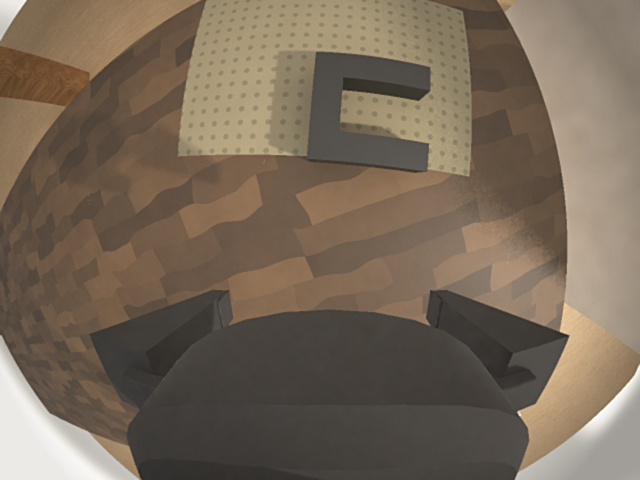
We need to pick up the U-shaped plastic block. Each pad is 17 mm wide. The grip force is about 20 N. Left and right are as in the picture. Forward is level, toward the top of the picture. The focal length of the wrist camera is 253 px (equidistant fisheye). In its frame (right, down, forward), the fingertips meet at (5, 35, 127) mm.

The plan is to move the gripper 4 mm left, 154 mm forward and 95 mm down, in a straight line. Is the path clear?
Yes

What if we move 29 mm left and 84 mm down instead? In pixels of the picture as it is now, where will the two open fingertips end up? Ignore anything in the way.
(234, 258) and (358, 259)

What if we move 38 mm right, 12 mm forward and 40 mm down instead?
(306, 262) and (458, 260)
